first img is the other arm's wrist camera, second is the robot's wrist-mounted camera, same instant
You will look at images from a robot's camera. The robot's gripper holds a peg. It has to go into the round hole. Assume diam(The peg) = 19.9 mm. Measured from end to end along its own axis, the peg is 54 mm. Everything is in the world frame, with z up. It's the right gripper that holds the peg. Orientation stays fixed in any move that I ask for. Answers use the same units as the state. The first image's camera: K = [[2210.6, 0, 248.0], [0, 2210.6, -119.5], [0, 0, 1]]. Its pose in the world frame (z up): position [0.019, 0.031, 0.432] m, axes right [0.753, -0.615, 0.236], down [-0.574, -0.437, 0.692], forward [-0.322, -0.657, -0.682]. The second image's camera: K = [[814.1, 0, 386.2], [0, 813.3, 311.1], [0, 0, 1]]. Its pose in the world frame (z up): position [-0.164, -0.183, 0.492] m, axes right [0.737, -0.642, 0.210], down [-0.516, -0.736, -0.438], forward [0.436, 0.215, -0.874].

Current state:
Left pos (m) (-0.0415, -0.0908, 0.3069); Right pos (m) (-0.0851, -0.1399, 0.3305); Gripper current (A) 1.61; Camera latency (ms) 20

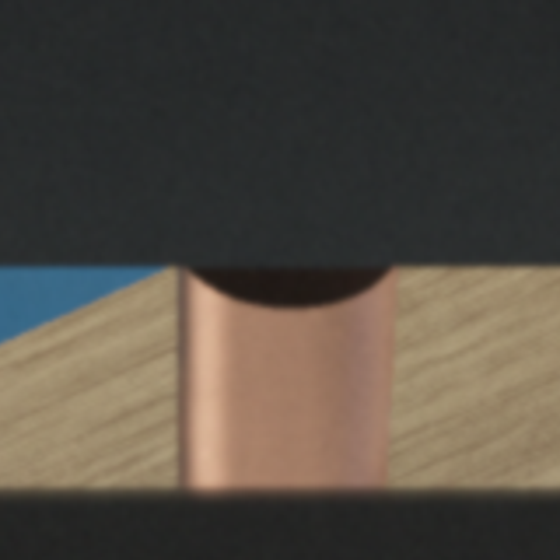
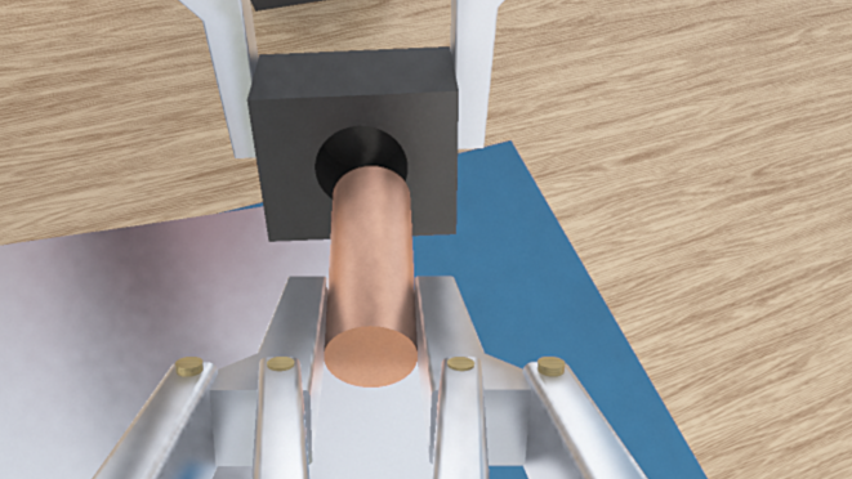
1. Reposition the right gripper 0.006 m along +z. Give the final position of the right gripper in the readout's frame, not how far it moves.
(-0.0851, -0.1399, 0.3365)
